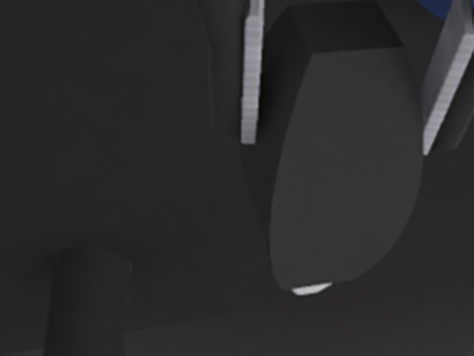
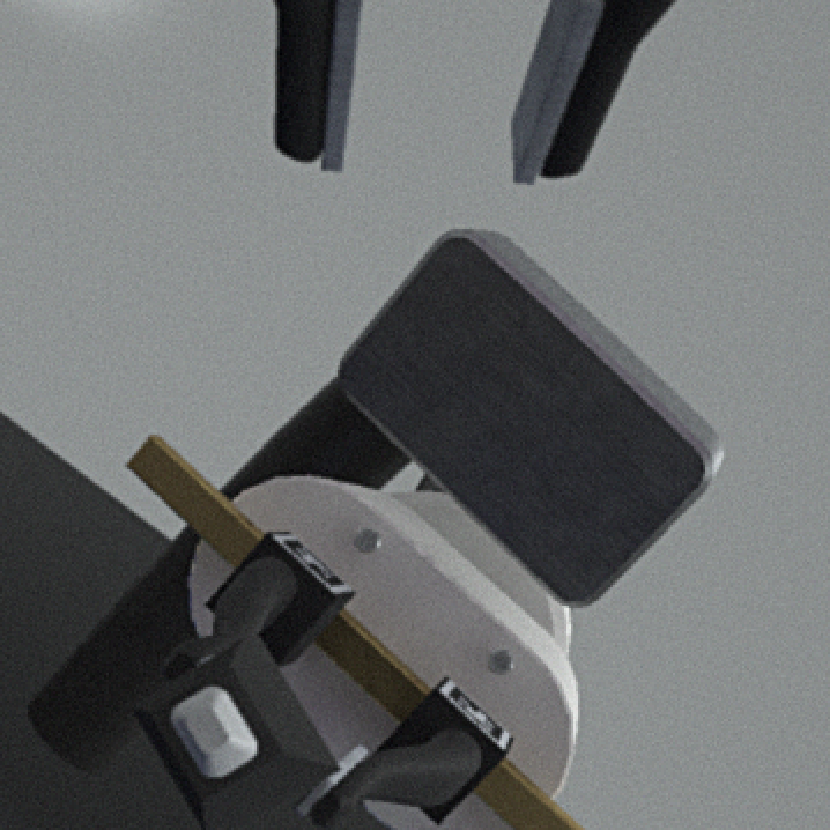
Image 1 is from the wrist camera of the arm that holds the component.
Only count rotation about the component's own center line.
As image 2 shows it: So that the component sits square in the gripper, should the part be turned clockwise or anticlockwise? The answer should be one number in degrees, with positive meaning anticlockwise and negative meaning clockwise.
+15

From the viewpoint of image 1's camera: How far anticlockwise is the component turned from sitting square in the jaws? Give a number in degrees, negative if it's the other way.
+15

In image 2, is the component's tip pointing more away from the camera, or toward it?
toward

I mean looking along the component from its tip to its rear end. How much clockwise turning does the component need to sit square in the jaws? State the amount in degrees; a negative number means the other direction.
-15
